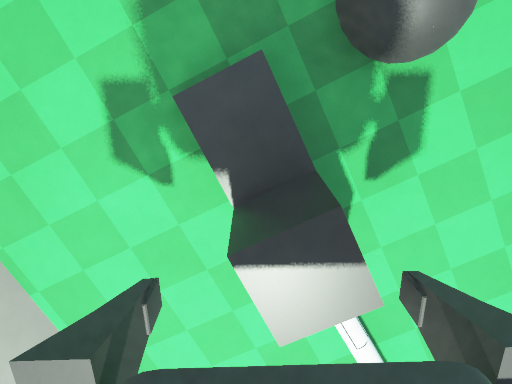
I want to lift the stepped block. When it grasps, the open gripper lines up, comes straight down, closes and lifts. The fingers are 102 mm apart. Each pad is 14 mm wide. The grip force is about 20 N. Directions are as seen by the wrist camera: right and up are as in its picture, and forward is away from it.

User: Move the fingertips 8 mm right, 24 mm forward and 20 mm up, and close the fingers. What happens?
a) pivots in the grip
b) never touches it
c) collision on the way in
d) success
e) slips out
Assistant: d

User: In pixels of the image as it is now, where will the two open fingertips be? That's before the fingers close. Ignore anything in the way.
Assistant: (191, 236) and (396, 230)
